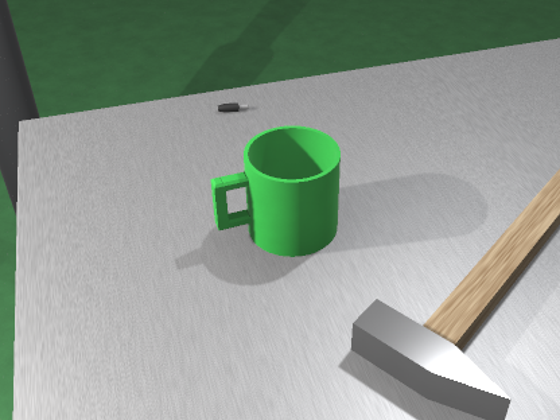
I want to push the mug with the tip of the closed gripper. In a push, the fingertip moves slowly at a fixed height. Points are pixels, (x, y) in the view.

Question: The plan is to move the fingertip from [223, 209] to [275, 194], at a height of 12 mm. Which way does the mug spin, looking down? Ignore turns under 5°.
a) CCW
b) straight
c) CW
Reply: c

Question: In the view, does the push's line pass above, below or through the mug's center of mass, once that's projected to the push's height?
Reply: Above it

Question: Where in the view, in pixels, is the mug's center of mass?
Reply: [286, 197]
